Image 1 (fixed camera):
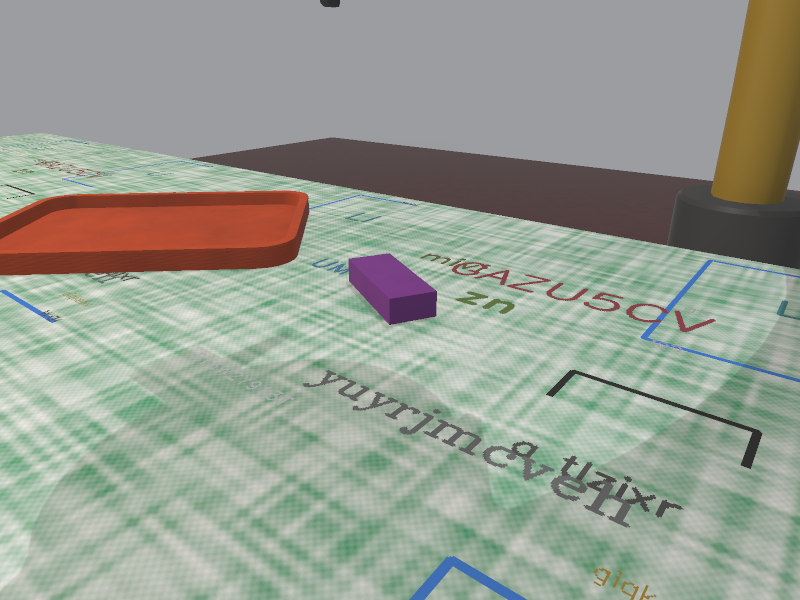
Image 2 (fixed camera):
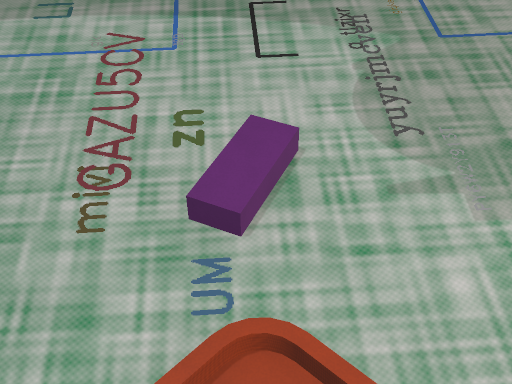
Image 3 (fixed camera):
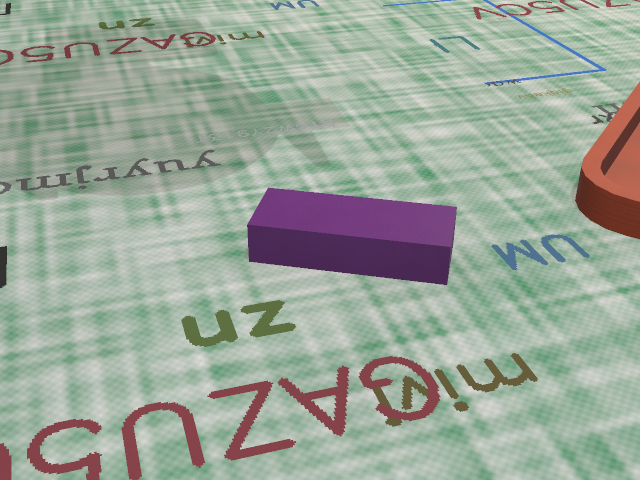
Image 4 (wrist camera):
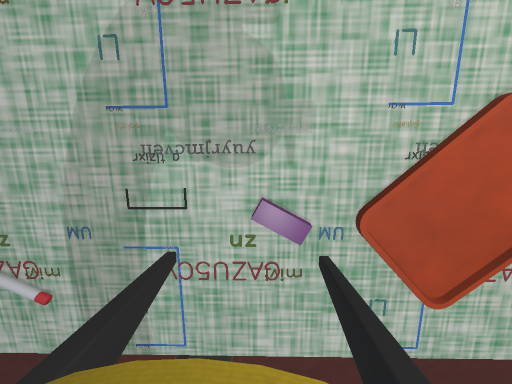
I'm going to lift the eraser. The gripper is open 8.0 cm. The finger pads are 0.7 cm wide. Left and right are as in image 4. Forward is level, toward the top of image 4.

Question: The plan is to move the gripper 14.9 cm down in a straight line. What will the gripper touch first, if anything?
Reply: The table
